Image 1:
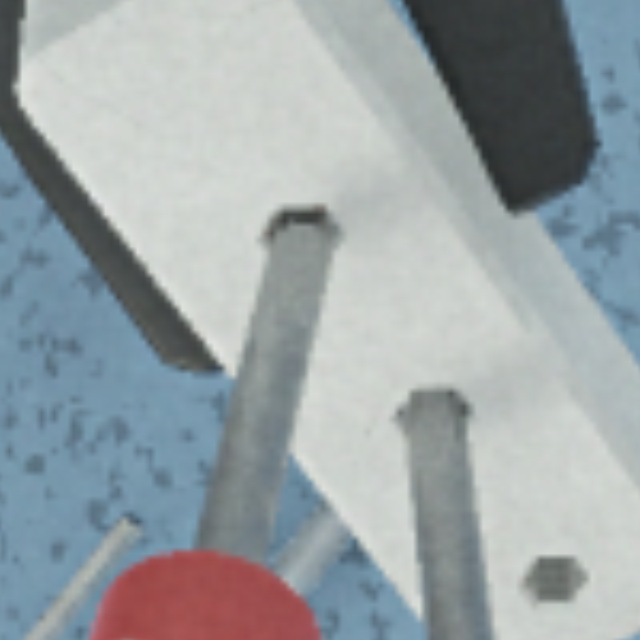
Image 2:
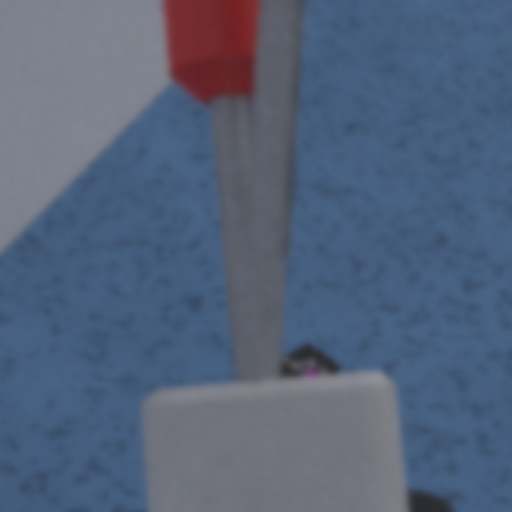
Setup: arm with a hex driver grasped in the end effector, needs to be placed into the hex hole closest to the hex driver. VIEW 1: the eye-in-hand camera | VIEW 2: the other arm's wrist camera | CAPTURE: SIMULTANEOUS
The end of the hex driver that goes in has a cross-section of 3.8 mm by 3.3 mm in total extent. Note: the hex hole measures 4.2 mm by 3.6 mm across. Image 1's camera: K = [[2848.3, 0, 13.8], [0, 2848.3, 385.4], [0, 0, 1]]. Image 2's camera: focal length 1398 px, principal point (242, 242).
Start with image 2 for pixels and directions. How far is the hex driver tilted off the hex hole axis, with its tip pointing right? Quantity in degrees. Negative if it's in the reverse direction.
-9
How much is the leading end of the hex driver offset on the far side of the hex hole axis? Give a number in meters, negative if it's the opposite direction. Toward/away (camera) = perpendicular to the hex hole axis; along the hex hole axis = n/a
0.0001
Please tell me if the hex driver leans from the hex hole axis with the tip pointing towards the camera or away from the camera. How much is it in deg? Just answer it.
4° away
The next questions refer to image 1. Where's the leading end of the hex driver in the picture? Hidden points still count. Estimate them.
(302, 245)
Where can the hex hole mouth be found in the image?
(300, 237)
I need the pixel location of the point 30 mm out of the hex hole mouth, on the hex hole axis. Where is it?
(319, 556)
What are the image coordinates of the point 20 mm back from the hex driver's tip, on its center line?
(252, 453)
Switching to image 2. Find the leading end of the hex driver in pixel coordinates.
(258, 381)
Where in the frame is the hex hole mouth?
(259, 390)
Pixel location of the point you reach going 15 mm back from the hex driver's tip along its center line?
(270, 195)
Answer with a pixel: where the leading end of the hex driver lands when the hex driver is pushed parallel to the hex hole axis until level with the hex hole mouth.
(259, 390)
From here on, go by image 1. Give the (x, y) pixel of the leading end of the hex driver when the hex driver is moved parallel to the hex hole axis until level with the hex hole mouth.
(301, 239)
